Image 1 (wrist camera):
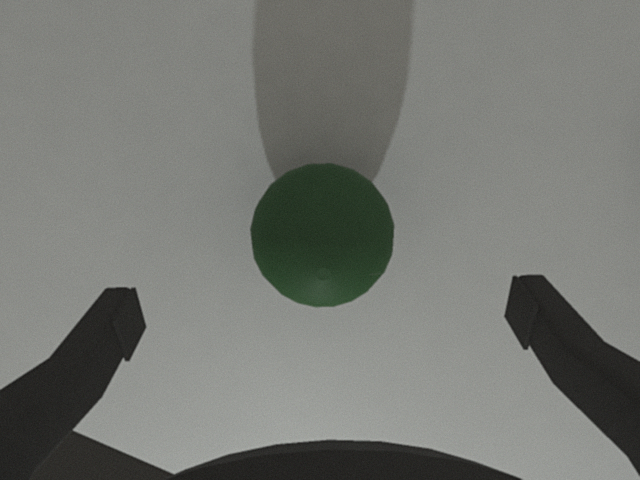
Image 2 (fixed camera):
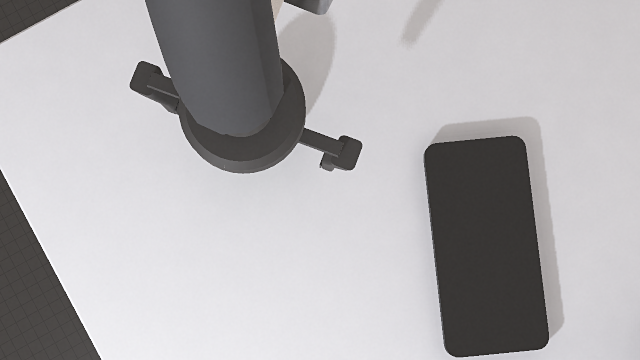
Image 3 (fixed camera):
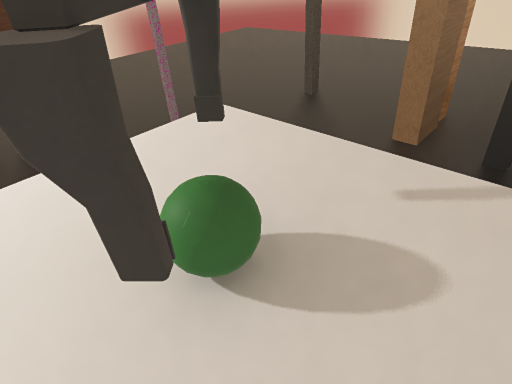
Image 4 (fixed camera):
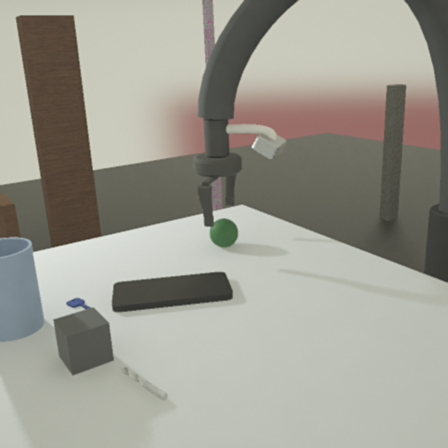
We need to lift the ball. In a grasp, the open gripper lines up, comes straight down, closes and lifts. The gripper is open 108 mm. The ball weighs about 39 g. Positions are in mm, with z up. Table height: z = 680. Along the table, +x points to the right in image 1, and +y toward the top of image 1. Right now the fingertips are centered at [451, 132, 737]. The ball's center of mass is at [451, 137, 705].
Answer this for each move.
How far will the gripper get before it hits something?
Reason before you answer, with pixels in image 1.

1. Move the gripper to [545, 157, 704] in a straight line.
Path of the gripper's tip: [324, 301] to [603, 178]
Height above the table: 57 mm to 24 mm
After 42 mm, a finger hits the ball at [273, 271].
Answer: About 42 mm
